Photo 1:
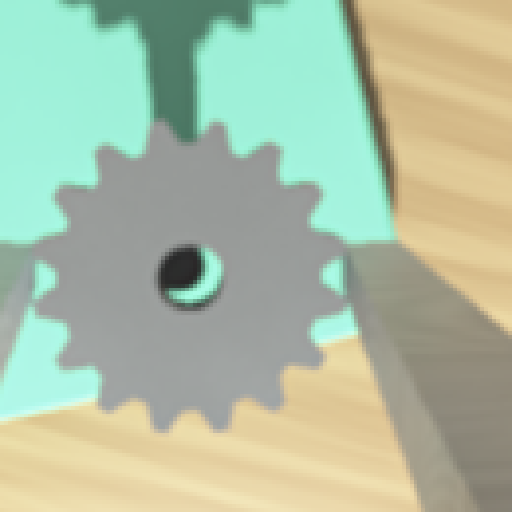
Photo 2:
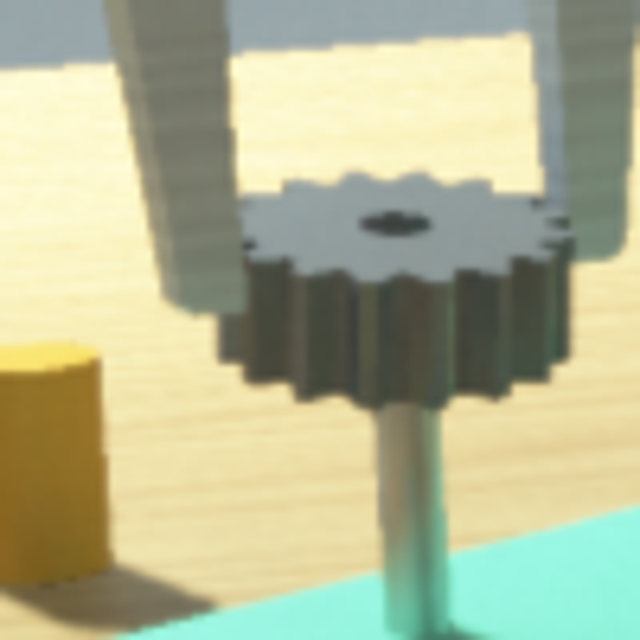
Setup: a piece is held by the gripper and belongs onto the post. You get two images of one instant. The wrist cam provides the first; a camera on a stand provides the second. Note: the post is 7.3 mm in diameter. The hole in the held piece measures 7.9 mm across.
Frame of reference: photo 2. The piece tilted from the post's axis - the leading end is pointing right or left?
Left
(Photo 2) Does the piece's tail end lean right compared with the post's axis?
Yes
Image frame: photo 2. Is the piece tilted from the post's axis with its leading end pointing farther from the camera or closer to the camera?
Farther
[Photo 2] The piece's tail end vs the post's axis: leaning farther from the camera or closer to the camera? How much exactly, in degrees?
9° closer
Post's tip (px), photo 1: [179, 266]
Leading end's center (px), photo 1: [189, 269]
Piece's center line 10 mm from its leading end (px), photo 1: [189, 275]
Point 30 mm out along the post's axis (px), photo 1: [176, 334]
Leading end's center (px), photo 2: [392, 348]
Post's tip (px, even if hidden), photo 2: [404, 378]
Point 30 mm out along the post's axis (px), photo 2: [388, 98]
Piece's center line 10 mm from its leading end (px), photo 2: [394, 259]
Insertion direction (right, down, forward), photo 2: [0.05, 0.99, 0.13]
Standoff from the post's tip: 3.5 mm
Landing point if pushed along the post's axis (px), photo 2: [394, 381]
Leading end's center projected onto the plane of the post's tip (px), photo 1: [189, 263]
